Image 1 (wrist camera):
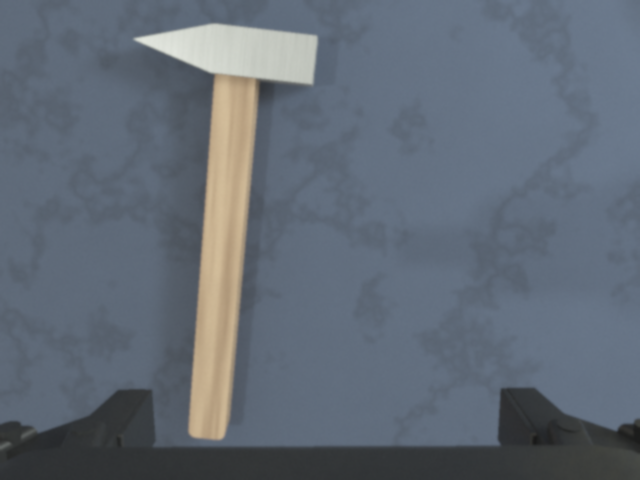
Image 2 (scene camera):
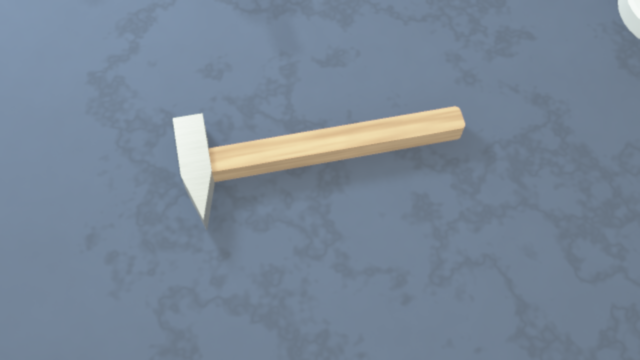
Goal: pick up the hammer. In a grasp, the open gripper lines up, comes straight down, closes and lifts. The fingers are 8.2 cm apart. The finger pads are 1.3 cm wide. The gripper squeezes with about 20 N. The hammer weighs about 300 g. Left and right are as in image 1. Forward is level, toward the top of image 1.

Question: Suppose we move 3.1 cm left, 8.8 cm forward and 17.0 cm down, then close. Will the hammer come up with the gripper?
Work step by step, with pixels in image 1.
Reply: Open fingertips: [180, 83] and [344, 81]
Their height above the table: 1.1 cm
Way in: clear.
The fingers overlap it by 1.1 cm from their tips.
Width at the pads: 5.3 cm
Once gripped, the pads press on it about 10° from head-on.
Weight: about 300 g
Center of mass: [241, 83], 0.9 cm horizontally from the middle of where it's gripped
The pads can hold that.
Answer: Yes
